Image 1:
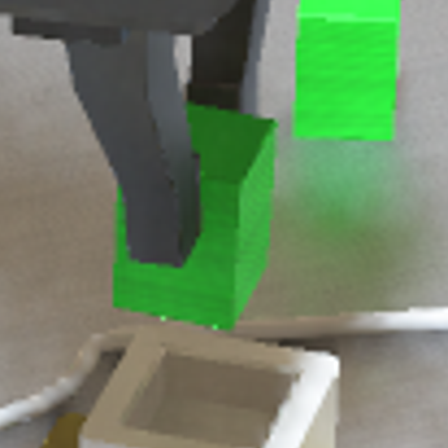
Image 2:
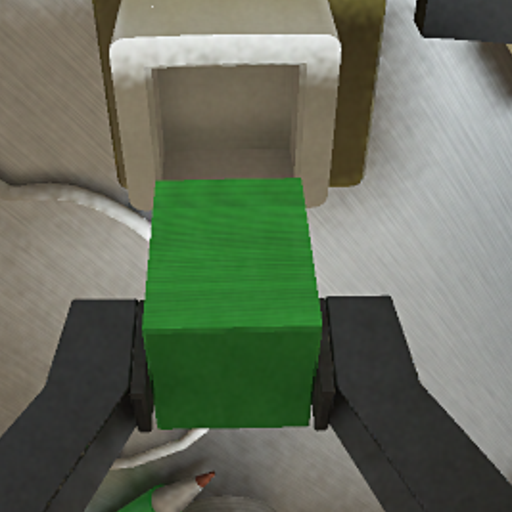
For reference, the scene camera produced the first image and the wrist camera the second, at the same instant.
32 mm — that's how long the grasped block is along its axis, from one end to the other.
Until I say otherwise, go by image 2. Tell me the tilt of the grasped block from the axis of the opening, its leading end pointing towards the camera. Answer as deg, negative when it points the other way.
-2
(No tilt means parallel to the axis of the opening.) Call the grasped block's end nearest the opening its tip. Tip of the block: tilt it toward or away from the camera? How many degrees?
Toward, 2°
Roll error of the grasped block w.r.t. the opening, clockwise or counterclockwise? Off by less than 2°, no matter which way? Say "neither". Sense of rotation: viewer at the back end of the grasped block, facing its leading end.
neither
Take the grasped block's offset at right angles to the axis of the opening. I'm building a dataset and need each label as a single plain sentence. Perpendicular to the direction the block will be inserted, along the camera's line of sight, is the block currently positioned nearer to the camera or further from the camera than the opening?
It is positioned further from the camera.
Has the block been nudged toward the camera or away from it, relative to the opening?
Away from it
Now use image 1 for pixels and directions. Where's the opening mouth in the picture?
(211, 396)
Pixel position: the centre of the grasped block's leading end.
(190, 287)
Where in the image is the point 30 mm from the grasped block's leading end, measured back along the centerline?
(198, 147)
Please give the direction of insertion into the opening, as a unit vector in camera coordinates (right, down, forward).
[0.06, 0.77, 0.63]
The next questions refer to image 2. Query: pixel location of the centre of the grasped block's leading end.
(229, 231)
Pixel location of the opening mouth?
(226, 128)
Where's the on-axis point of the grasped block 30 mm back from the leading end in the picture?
(232, 374)
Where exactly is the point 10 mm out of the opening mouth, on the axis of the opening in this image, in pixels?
(227, 161)
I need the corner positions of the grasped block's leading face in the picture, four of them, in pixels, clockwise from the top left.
(159, 181), (297, 178), (291, 276), (168, 279)
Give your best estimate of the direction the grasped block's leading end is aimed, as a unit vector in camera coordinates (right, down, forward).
[0.00, -0.74, 0.68]
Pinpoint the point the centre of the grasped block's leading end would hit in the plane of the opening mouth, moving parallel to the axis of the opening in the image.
(227, 147)
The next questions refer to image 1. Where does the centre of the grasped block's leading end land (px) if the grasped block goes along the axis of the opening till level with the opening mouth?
(189, 392)
